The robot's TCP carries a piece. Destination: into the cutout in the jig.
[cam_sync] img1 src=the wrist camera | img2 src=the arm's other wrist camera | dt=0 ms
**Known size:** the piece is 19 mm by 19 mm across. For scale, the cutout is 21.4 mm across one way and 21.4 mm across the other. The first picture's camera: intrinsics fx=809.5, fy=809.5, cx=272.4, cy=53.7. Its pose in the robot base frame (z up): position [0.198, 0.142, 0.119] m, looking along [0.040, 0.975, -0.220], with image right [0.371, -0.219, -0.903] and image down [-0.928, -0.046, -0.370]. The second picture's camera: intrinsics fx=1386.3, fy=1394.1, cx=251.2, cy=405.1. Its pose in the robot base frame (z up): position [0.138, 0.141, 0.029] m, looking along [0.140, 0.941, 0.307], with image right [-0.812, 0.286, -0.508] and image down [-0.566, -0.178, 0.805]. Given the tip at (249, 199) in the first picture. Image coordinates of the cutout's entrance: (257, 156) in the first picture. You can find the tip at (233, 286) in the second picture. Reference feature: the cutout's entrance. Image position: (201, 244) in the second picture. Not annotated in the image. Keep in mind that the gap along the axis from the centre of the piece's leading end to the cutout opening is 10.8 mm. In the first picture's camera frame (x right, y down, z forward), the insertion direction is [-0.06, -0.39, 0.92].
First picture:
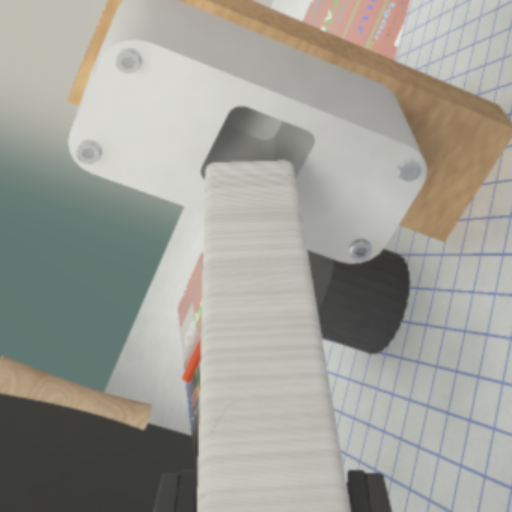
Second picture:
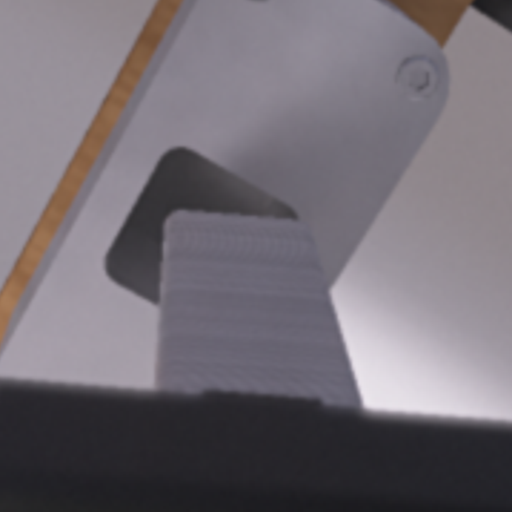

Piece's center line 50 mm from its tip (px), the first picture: (261, 370)
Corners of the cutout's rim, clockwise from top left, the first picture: (234, 101), (319, 135), (279, 208), (196, 177)
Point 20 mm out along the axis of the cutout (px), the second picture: (202, 288)
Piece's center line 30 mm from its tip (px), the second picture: (241, 367)
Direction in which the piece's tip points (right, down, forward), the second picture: [-0.04, -0.38, 0.92]
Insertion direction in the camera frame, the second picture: [-0.04, -0.38, 0.92]
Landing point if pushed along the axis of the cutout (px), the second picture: (231, 262)
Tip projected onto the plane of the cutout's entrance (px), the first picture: (248, 173)

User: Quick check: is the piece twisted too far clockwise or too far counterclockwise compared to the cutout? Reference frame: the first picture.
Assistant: counterclockwise

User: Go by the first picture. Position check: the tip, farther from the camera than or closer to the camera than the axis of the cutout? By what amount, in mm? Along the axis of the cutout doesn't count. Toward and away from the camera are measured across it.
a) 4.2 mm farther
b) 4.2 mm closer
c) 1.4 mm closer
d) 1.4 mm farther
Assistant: a

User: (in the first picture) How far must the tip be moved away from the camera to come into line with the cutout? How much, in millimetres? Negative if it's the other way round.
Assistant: -4.2

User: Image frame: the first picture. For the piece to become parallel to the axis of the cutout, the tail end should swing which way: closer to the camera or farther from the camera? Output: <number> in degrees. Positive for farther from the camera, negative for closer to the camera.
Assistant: 0

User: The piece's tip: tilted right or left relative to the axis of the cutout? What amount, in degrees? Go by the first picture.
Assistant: 0 degrees
